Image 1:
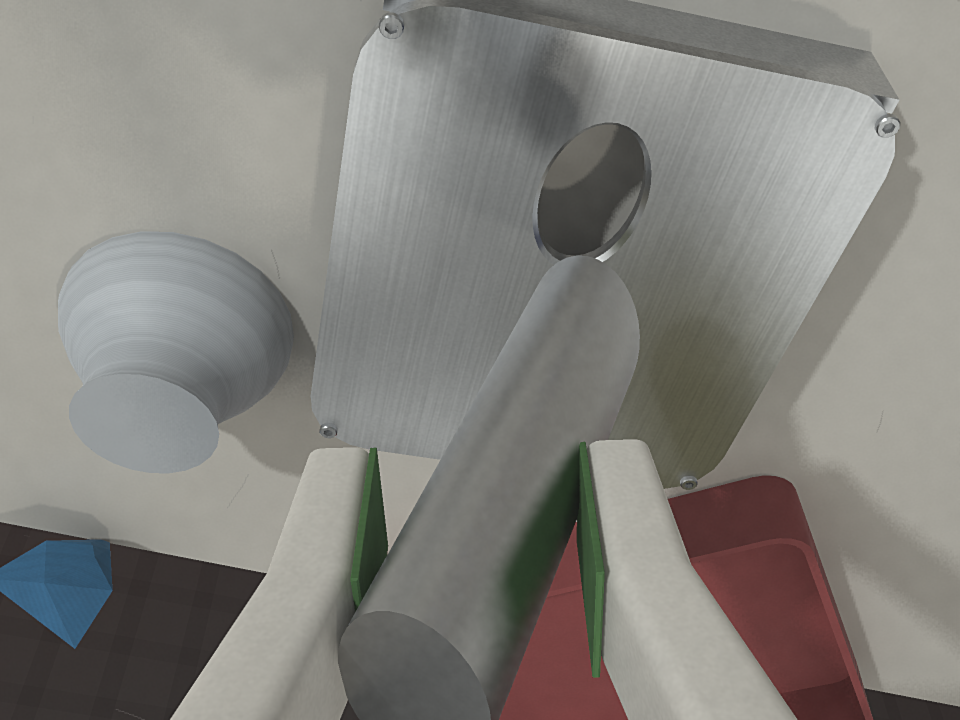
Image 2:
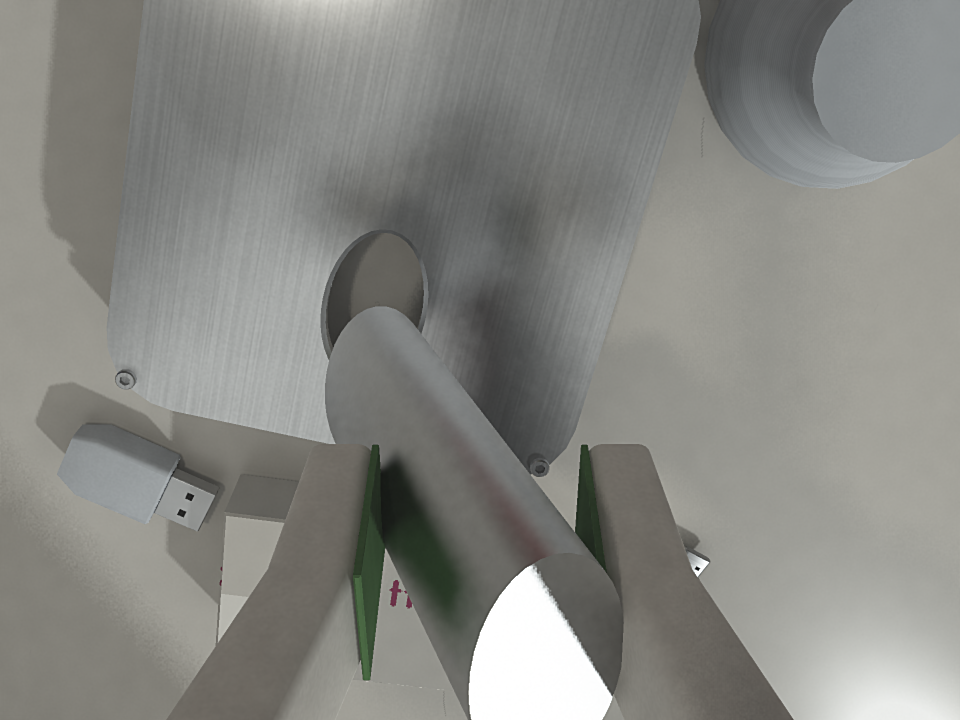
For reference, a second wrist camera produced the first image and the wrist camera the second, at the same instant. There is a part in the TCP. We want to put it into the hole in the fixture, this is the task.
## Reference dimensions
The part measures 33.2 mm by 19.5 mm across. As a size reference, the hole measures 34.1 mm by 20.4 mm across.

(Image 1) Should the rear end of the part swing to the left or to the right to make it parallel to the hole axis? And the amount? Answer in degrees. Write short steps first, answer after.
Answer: Leading end at [582, 337]
50 mm back along its center line: [480, 557]
If it were straight, that would be at [607, 589]
The difference has a component of 122.3 px to the left
At about 7.45 px/mm, that's 122.3 / 7.45 = 16.4 mm
Its rear end leans asin(16.4 / 50) = 19° that way, so its leading end points to the right
Answer: Right, 19°
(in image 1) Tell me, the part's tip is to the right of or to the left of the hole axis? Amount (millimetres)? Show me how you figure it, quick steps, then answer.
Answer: Leading end at [582, 337], hole at [590, 200]
Gap along the axis ≈ 41.7 mm
Pushed straight in, it lands at [569, 197]
Its miss has a component of 21.1 px to the left
Scale that way ≈ 5.02 px/mm
Offset = 21.1 / 5.02 = 4.2 mm
Answer: Left, 4.2 mm
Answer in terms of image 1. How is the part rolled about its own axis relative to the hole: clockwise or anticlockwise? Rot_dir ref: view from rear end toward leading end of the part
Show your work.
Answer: Across its leading end, its midline runs from [528, 326] to [638, 349]
Matched to the hole, that would run from [530, 315] to [636, 359]
So it's rolled about 14° anticlockwise
Answer: Anticlockwise
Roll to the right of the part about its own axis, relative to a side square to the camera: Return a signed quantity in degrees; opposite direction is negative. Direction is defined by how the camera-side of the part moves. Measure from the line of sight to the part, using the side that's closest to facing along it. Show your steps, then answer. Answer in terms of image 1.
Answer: Across its leading end, its midline runs from [528, 326] to [638, 349]
Square to the camera, that would run from [531, 313] to [635, 361]
So it's rolled about 17° to the left
Answer: -17
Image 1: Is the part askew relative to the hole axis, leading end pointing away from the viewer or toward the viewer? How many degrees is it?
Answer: Away, 7°
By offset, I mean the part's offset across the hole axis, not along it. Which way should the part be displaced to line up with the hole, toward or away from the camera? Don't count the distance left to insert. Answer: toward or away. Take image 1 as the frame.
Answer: away
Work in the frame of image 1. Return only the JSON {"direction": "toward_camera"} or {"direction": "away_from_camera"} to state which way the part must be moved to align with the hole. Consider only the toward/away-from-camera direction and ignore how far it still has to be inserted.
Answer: {"direction": "away_from_camera"}
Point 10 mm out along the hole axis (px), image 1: [594, 230]
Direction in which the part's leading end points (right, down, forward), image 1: [0.35, -0.61, 0.71]
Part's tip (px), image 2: [379, 393]
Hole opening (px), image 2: [374, 309]
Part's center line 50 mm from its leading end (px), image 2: [479, 557]
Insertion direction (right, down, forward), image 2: [-0.02, -0.38, 0.93]
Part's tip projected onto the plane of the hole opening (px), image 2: [394, 314]
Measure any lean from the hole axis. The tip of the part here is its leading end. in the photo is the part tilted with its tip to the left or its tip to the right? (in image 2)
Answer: left
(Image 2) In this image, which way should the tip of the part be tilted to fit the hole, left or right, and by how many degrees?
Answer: Right, 20 degrees
